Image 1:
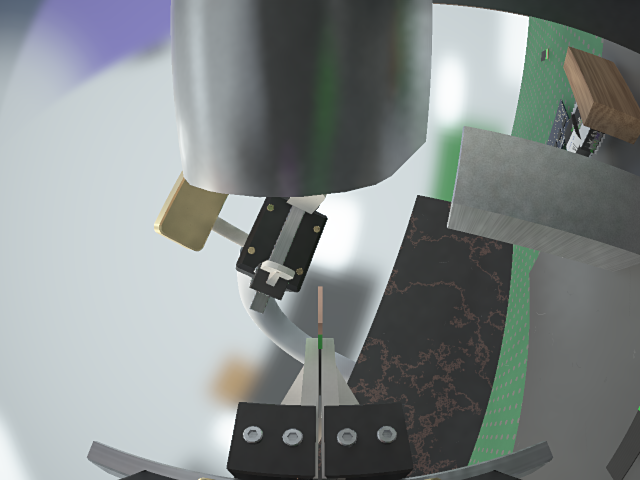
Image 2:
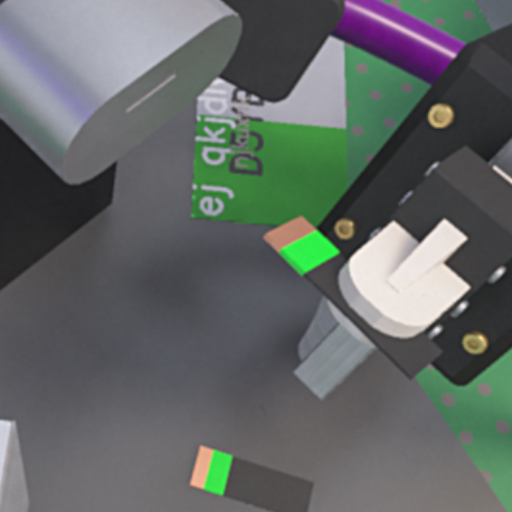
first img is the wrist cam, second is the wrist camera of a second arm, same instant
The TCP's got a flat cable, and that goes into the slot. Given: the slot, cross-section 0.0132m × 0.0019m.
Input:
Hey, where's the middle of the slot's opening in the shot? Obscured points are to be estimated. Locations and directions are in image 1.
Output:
(312, 140)

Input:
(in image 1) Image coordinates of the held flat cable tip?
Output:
(320, 303)

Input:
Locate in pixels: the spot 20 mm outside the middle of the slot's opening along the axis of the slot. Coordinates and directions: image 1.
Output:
(313, 241)

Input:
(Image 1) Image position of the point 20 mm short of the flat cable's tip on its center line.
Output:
(320, 352)

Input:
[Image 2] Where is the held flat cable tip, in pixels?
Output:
(282, 226)

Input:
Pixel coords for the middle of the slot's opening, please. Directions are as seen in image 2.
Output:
(151, 90)

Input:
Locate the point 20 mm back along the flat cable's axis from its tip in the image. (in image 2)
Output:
(361, 302)

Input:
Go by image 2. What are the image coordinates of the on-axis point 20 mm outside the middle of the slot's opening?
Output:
(222, 154)

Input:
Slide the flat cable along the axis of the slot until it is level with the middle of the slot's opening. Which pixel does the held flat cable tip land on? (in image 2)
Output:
(141, 98)

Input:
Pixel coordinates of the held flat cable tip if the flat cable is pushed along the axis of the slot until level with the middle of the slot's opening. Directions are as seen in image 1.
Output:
(320, 137)

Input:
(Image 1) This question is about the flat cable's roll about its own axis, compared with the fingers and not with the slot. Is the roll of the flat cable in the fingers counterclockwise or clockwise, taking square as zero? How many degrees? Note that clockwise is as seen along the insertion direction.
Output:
0°

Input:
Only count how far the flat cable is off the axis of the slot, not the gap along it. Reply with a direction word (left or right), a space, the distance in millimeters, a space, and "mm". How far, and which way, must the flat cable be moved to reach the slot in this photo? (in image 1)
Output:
left 1.4 mm

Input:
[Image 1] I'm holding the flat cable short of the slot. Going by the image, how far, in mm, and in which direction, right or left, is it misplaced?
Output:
1.4 mm, right

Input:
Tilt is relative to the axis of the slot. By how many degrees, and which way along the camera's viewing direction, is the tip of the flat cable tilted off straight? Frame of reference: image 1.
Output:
3° toward the camera

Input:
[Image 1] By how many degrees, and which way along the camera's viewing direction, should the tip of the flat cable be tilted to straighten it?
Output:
3° away from the camera

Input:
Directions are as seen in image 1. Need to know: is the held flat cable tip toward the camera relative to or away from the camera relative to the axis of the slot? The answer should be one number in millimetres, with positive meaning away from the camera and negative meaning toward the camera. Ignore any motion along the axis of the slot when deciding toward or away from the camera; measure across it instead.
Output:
2.4

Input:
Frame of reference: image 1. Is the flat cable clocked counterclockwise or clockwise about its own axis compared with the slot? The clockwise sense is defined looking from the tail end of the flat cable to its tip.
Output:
Clockwise

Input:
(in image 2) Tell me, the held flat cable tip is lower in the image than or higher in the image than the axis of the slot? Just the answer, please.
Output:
Lower
